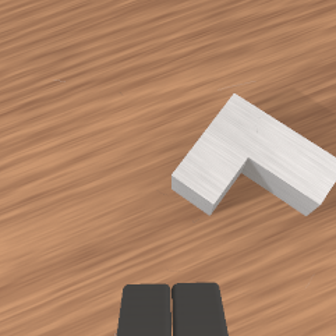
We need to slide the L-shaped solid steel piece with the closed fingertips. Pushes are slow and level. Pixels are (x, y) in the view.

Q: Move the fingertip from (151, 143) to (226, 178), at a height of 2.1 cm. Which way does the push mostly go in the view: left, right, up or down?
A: right

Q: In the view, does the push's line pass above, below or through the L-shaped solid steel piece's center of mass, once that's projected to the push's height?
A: Below it

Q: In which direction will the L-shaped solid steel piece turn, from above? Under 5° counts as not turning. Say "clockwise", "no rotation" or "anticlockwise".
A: anticlockwise
